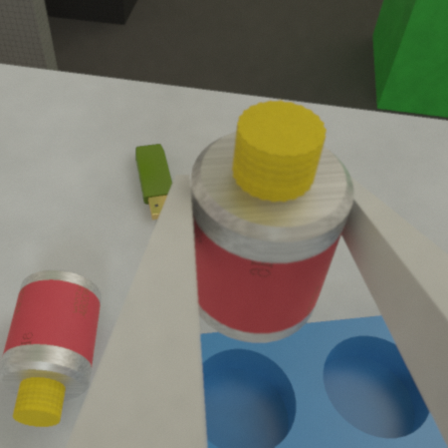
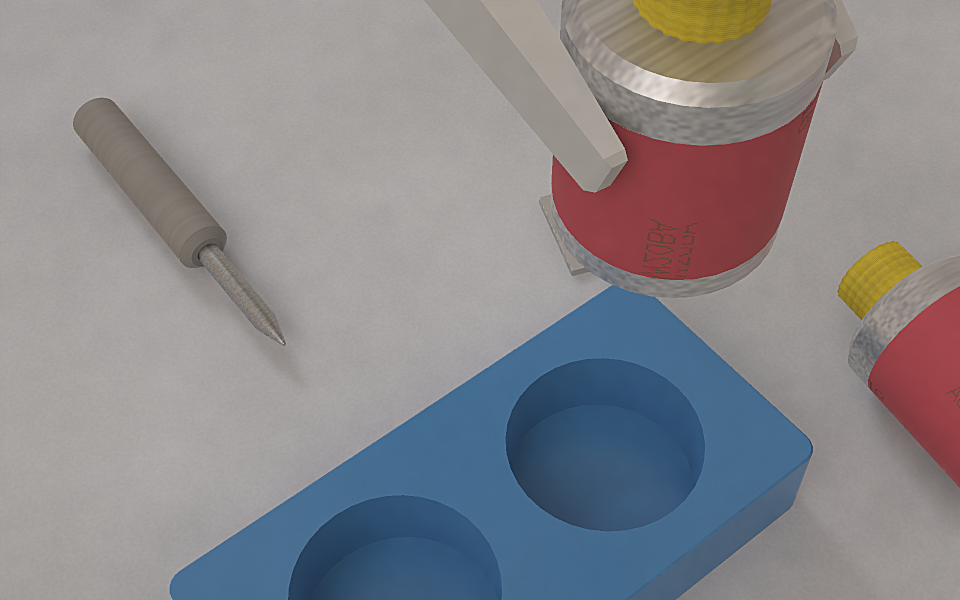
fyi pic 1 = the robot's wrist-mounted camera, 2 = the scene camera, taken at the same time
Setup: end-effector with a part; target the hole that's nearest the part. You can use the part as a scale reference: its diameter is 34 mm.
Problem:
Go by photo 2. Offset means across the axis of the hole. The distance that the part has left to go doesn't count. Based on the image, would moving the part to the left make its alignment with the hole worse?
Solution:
No
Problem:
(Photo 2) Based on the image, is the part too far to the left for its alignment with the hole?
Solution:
No
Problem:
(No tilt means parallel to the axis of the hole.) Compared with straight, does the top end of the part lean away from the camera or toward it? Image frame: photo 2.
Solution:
toward
